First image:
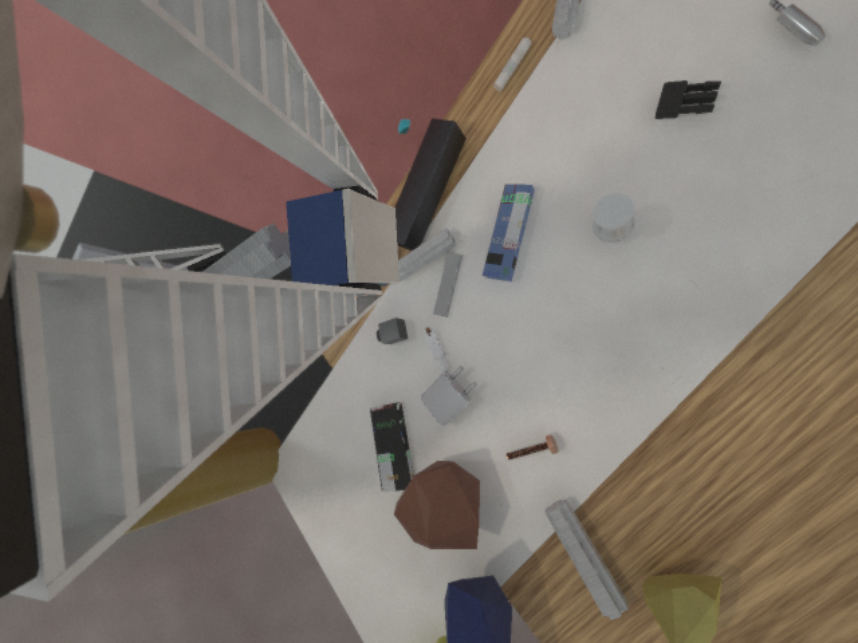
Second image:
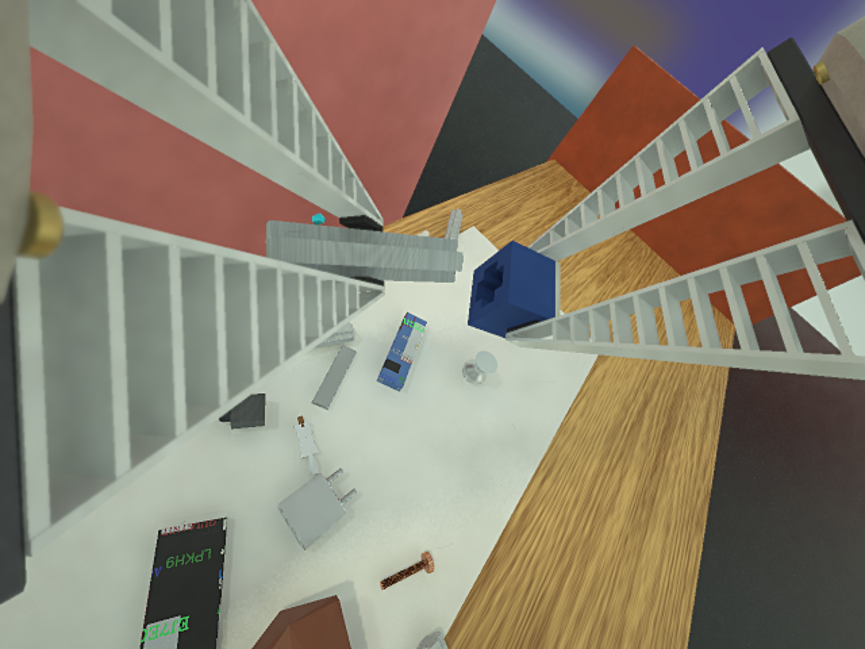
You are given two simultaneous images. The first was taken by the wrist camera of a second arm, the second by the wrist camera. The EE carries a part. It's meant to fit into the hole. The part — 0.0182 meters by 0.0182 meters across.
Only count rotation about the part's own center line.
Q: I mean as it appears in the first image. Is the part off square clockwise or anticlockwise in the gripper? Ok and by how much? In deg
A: anticlockwise, 11 deg
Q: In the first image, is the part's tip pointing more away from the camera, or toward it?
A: toward
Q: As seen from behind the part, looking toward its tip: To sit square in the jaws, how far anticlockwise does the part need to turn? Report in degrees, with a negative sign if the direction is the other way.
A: 11
